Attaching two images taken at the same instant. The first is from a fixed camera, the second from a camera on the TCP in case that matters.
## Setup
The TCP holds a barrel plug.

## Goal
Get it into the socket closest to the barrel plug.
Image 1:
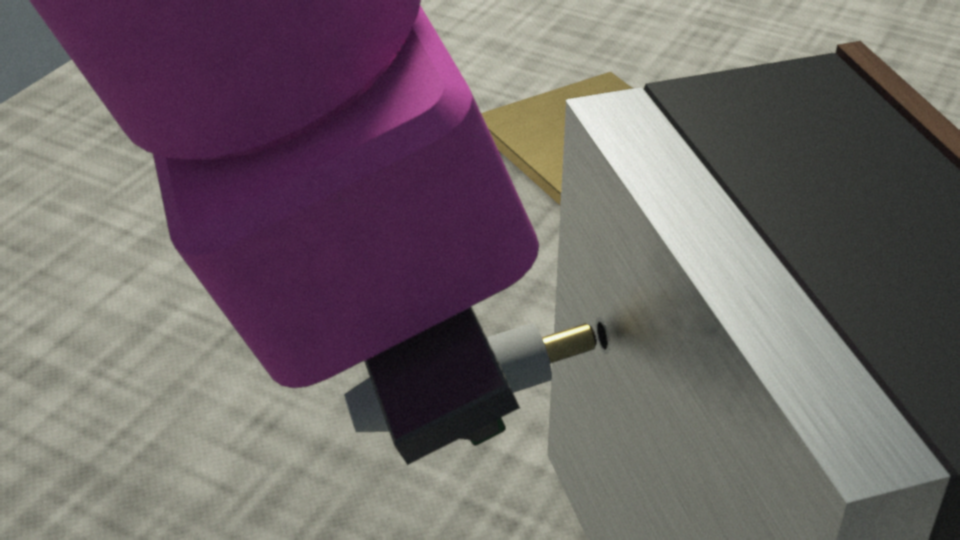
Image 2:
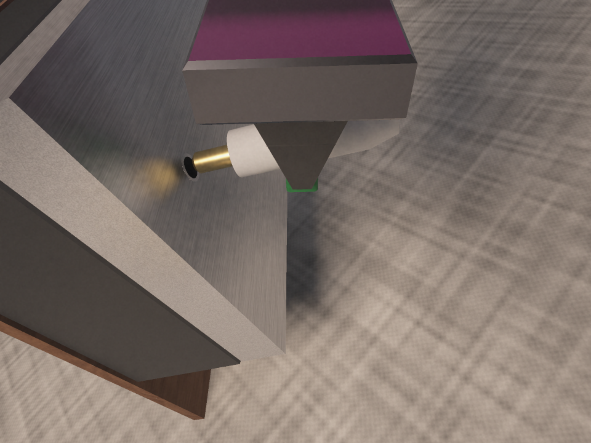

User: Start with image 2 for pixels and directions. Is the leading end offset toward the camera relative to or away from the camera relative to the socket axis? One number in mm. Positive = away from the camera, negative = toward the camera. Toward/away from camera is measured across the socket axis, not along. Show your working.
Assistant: Image 2: leading end at (195, 163), socket at (190, 167)
Image 1: leading end at (593, 335), socket at (602, 335)
Let g be the gap along the axis, d the offset away from image 2's camera, and s the offset downward in image 2
s ≈ -0.5 mm
In image 2 it looks 1.5 mm out along the axis: 0.88 g + 0.47 d = 1.5
In image 1 it looks -0.5 mm across the axis (down is positive): 0.98 d + 0.2 s = -0.5
Solving: g = 1.9 mm, d = -0.4 mm
=> -0.4
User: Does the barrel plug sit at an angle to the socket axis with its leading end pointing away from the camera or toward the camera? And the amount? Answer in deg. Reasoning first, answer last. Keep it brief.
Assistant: If it were straight, the barrel plug would be seen about 63° from end-on
It's seen about 67° from end-on
Its tail end leans 67 - 63 = 4° away from the camera, so its leading end points toward the camera
=> 4° toward
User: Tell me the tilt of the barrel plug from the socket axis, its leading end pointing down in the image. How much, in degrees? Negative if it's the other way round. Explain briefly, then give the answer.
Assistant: Leading end at (195, 163)
30 mm back along its center line: (311, 136)
If it were straight, that would be at (306, 124)
The difference has a component of 12.7 px down in the image
At about 4.35 px/mm, that's 12.7 / 4.35 = 2.9 mm
Its tail end leans asin(2.9 / 30) = 6° that way, so its leading end points up in the image
=> -6
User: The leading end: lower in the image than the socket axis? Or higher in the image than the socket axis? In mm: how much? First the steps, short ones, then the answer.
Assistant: Leading end at (195, 163), socket at (190, 167)
Gap along the axis ≈ 1.9 mm
Pushed straight in, it lands at (189, 165)
Its miss has a component of 2.1 px up in the image
Scale that way ≈ 4.03 px/mm
Offset = 2.1 / 4.03 = 0.5 mm
=> 0.5 mm higher
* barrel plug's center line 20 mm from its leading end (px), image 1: (497, 365)
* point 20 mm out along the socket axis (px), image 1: (506, 356)
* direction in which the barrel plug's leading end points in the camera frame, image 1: [0.94, -0.29, 0.16]
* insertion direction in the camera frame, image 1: [0.95, -0.19, 0.24]
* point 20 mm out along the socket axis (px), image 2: (261, 143)
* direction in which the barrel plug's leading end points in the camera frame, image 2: [-0.96, 0.19, 0.19]
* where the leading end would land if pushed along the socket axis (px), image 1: (602, 333)
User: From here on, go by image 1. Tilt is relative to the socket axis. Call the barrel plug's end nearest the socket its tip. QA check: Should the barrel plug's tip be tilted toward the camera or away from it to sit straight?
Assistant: The tip should be tilted 5° away from the camera.
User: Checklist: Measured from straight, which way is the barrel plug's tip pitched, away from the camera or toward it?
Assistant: The tip is pitched 5° toward the camera.
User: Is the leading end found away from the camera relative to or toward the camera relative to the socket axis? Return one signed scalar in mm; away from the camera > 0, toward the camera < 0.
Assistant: -0.4
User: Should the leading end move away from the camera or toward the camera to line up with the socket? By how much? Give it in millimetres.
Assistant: 0.4 mm away
